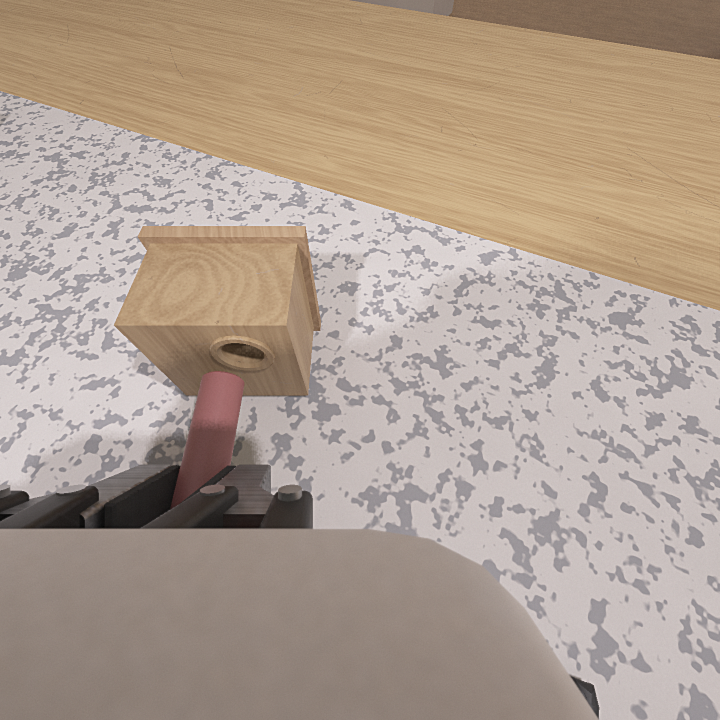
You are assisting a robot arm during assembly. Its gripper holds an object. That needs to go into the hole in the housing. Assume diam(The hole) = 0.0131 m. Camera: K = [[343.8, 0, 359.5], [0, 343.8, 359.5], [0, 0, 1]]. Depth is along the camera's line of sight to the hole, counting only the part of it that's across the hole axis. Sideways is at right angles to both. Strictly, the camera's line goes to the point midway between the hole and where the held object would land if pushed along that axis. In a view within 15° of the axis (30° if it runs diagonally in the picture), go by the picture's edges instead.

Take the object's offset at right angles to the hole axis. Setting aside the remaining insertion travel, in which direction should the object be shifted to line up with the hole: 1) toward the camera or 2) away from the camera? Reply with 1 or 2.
1
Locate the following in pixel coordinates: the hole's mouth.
[242, 356]
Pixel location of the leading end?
[223, 379]
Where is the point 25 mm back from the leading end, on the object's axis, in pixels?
[207, 461]
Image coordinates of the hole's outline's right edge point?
[263, 360]
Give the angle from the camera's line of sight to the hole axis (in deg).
61°
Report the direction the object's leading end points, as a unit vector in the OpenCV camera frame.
[0.00, -0.88, 0.48]
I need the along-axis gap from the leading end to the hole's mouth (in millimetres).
6.8 mm
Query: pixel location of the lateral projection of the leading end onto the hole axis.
[238, 375]
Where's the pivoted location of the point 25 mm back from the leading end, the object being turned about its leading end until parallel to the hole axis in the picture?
[205, 460]
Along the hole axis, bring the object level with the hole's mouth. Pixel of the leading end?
[228, 360]
